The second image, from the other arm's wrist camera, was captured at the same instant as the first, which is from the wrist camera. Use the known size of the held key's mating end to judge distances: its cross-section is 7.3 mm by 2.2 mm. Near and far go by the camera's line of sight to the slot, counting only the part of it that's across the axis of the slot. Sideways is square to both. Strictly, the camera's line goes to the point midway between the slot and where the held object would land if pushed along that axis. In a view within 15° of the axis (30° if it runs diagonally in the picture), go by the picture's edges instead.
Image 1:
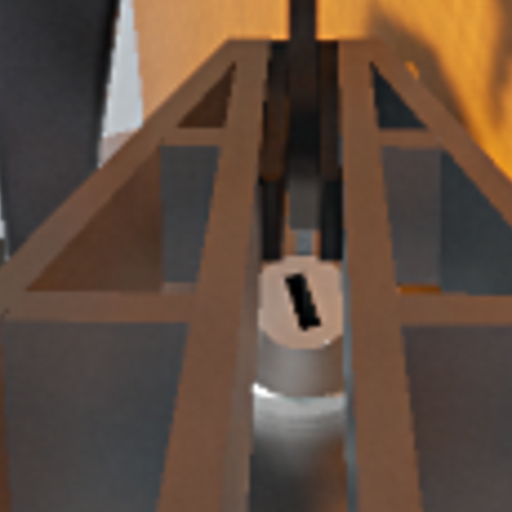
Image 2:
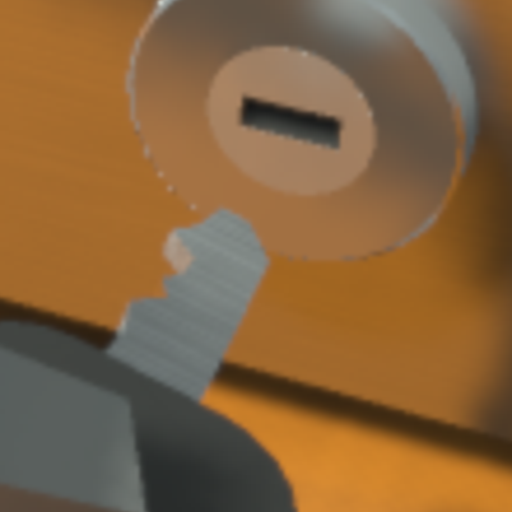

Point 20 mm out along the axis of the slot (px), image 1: (306, 221)
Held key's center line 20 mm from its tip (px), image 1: (304, 155)
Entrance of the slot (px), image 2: (290, 122)
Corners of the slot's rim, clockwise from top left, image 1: (283, 277), (304, 271), (321, 325), (300, 331)
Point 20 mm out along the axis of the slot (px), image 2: (200, 278)
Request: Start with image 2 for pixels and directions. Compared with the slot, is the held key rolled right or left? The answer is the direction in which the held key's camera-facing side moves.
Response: Right
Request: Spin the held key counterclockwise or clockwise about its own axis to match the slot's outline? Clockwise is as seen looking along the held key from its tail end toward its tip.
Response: Counterclockwise
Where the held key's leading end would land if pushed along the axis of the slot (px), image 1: (302, 301)
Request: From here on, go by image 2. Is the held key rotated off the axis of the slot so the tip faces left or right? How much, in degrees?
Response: 1 degree left
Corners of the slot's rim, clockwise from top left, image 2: (241, 94), (342, 119), (338, 149), (239, 125)
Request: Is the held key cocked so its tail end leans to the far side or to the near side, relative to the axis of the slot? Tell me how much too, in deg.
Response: 2 degrees to the near side
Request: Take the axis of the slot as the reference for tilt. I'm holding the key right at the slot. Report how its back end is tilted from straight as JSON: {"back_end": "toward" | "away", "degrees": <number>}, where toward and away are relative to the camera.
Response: {"back_end": "toward", "degrees": 2}
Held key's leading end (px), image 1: (305, 248)
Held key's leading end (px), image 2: (230, 225)
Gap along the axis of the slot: 14 mm
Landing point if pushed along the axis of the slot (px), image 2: (290, 122)
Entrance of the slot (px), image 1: (302, 301)
